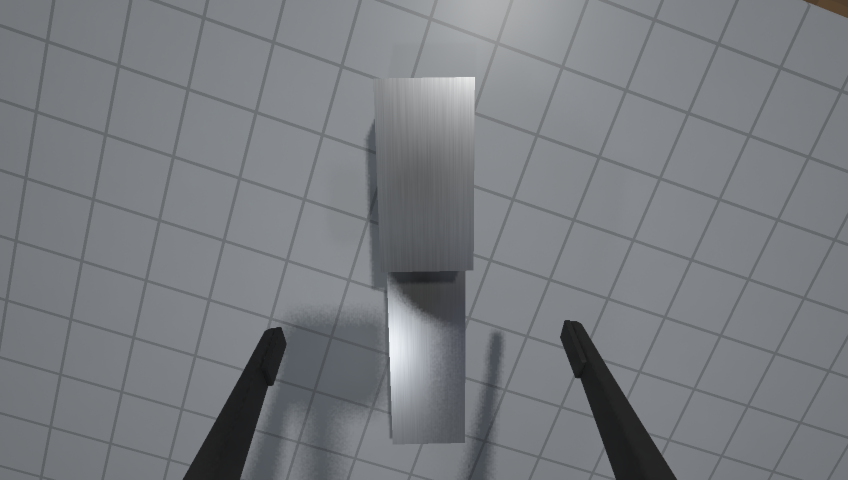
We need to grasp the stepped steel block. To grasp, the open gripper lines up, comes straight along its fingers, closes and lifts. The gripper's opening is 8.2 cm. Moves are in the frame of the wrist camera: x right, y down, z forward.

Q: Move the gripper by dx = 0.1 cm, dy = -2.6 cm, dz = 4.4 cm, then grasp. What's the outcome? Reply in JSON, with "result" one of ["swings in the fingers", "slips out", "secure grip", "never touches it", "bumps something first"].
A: {"result": "secure grip"}

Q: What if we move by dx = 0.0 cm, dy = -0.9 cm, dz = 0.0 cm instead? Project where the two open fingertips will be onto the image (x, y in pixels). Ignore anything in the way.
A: (284, 304) and (561, 297)
